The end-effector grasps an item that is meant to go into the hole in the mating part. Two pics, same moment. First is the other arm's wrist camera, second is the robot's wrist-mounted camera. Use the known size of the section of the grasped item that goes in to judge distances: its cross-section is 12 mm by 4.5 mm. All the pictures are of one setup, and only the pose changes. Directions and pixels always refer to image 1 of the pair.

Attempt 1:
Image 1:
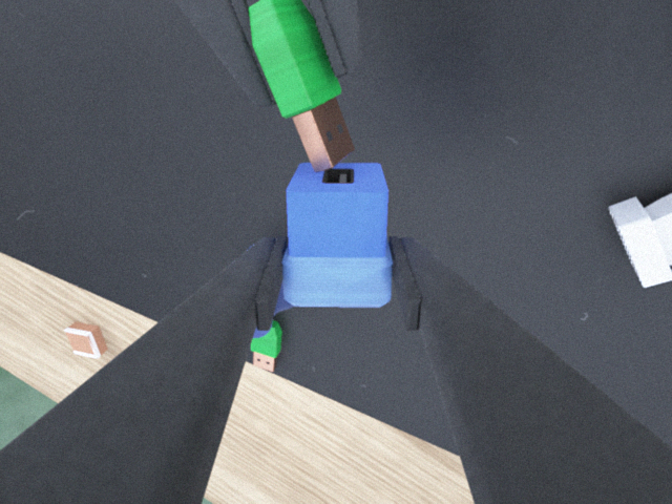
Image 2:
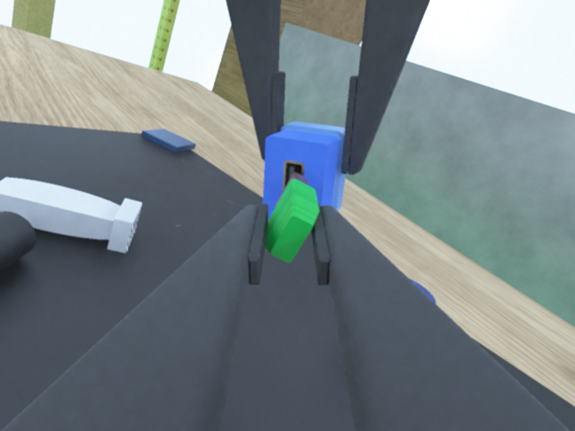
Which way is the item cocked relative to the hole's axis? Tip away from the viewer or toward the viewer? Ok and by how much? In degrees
0 degrees
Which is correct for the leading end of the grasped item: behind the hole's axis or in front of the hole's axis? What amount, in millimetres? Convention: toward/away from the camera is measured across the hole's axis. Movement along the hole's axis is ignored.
Behind, 1.7 mm
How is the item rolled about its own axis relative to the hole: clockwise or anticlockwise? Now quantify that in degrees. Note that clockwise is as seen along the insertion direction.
Clockwise, 25 degrees

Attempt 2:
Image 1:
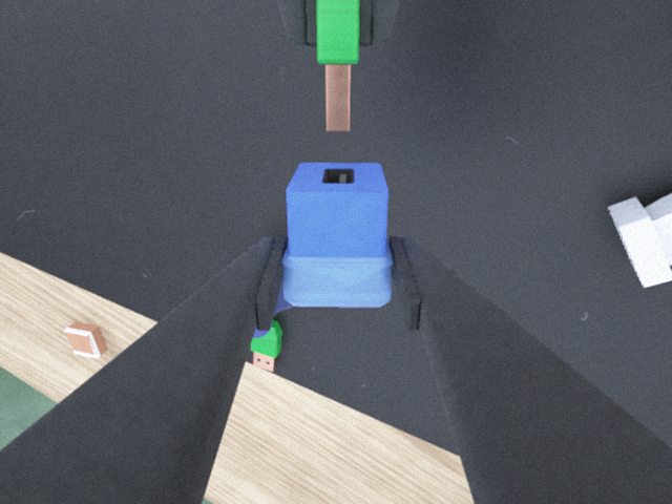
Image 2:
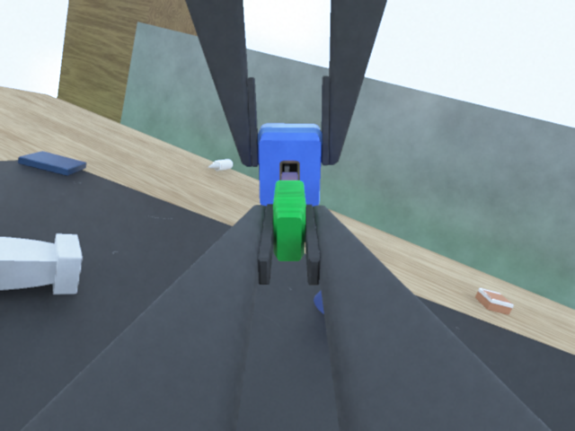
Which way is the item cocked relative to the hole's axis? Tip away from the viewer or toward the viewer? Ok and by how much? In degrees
0 degrees
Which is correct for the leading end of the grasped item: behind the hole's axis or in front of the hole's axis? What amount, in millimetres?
0.0 mm
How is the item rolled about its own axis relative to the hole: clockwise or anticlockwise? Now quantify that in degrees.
0 degrees

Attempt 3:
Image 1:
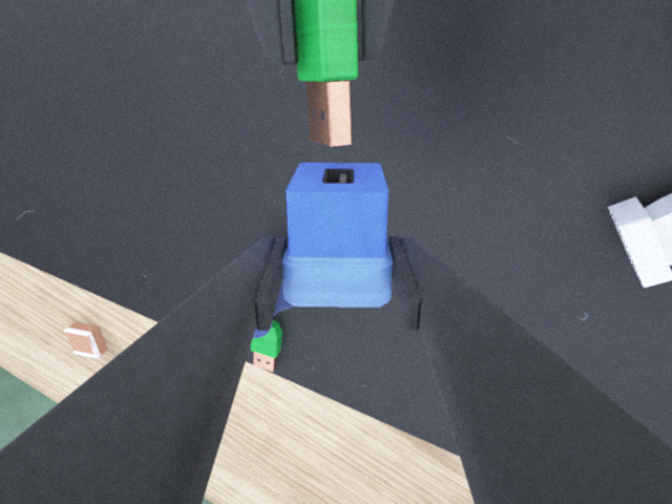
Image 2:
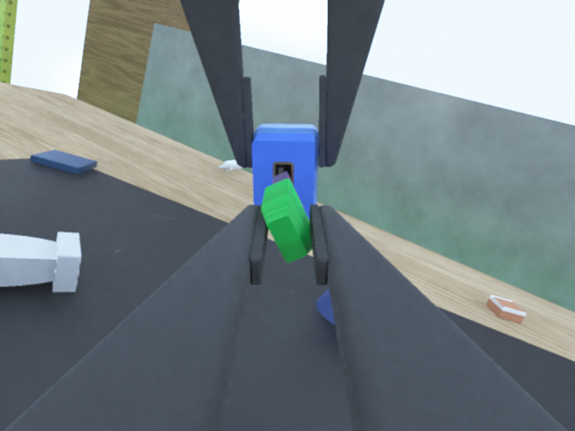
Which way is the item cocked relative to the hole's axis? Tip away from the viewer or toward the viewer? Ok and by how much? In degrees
0 degrees
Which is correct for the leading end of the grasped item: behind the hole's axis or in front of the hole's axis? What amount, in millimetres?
Behind, 0.4 mm
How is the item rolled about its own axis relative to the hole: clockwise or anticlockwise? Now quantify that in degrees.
Anticlockwise, 25 degrees

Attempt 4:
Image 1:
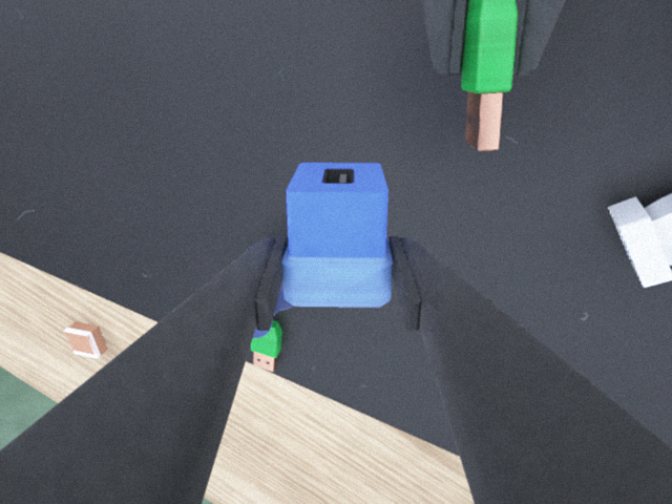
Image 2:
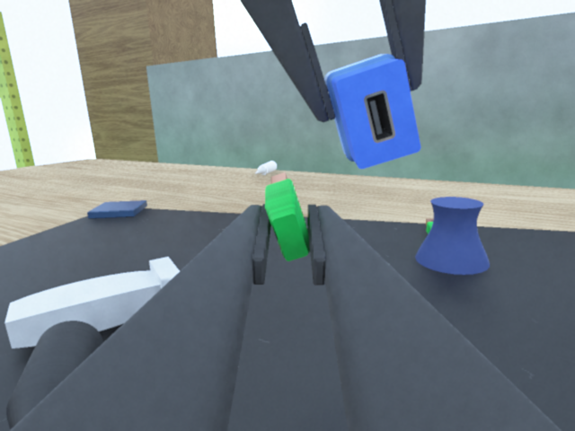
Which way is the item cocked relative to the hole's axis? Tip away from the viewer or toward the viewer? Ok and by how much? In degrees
Away, 1 degree
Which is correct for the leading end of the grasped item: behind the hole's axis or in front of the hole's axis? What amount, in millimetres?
Behind, 16.2 mm
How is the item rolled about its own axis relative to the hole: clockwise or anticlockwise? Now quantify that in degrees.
0 degrees

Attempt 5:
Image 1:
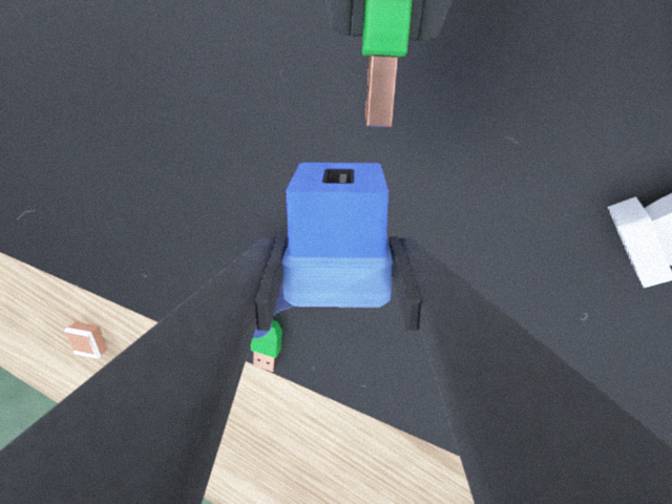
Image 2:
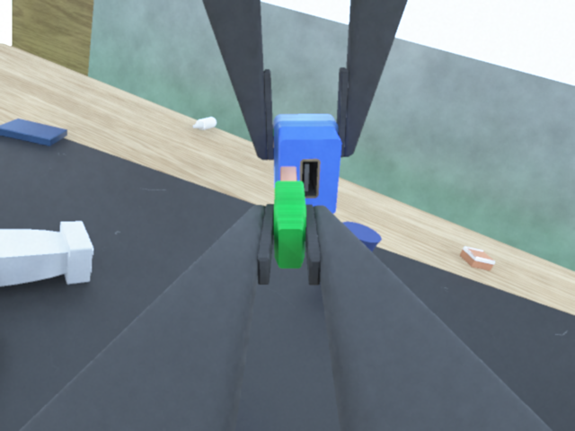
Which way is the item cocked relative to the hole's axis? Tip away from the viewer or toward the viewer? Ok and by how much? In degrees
0 degrees
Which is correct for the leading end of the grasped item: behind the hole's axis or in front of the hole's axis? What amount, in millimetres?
In front, 3.1 mm
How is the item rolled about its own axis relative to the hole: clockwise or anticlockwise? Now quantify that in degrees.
0 degrees

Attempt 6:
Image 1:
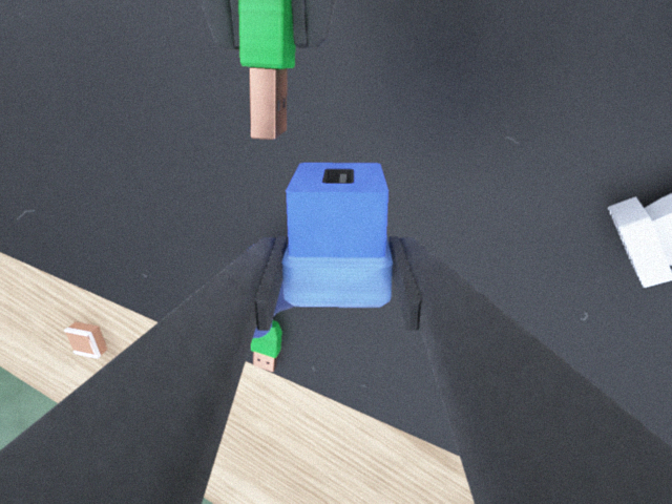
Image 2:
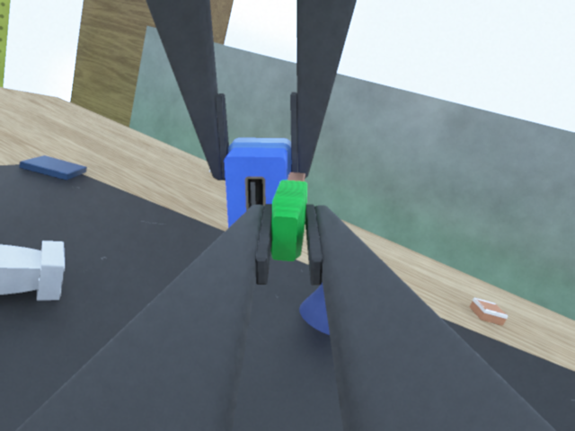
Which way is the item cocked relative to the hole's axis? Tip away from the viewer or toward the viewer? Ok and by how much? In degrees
Away, 1 degree
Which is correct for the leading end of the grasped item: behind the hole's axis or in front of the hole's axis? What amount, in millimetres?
In front, 3.7 mm
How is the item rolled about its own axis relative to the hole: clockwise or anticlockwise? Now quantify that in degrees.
Clockwise, 2 degrees
